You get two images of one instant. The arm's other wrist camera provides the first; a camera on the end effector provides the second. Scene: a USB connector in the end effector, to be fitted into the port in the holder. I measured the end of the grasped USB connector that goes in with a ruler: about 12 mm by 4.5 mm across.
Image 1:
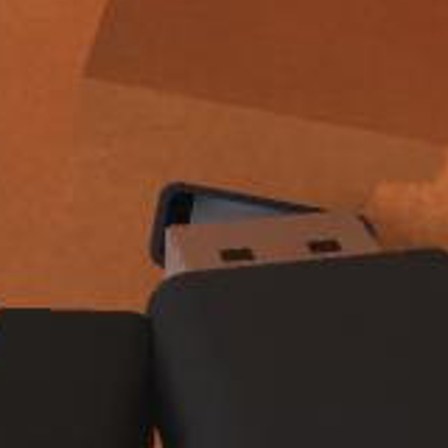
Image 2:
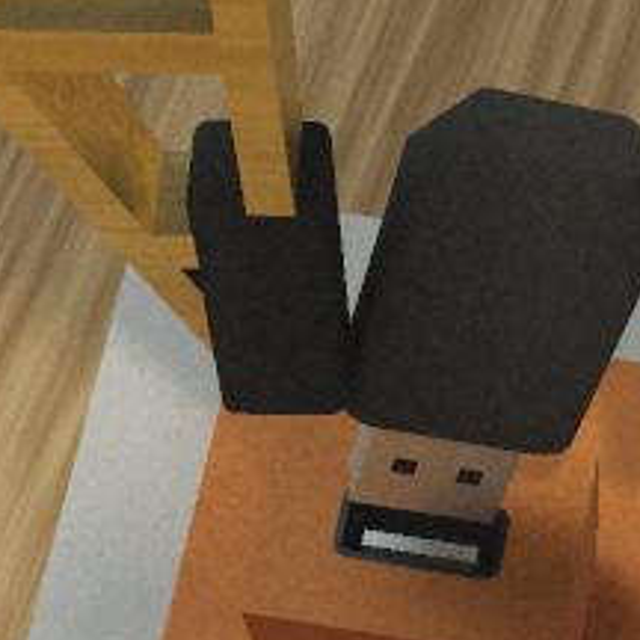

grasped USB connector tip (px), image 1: (260, 251)
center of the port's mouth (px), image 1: (262, 242)
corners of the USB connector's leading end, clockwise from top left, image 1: (164, 225), (353, 207), (352, 276), (164, 295)
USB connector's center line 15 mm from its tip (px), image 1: (318, 354)
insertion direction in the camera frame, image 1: [0.03, -0.34, 0.94]
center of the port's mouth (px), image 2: (421, 532)
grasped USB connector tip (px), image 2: (420, 491)
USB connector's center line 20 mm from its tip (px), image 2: (482, 330)
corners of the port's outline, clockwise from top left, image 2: (352, 491), (503, 515), (491, 573), (339, 548)
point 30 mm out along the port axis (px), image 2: (392, 354)
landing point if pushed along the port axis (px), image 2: (423, 511)
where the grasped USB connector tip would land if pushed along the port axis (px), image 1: (264, 217)

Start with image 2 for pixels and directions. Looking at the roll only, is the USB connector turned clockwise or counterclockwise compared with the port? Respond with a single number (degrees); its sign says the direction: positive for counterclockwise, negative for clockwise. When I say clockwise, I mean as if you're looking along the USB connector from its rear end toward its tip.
9

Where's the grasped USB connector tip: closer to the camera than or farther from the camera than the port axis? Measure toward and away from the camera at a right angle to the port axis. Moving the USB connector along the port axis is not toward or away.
farther

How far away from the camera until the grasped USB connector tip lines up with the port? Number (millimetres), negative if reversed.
-1.8

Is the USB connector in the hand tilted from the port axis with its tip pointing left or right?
left

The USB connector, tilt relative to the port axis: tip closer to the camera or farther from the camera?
closer

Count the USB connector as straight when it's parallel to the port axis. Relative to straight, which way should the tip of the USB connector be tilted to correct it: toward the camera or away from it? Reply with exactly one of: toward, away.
away

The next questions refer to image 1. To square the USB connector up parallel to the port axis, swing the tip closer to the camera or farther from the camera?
closer

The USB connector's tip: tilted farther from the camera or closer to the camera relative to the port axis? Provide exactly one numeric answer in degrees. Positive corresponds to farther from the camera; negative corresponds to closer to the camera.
14
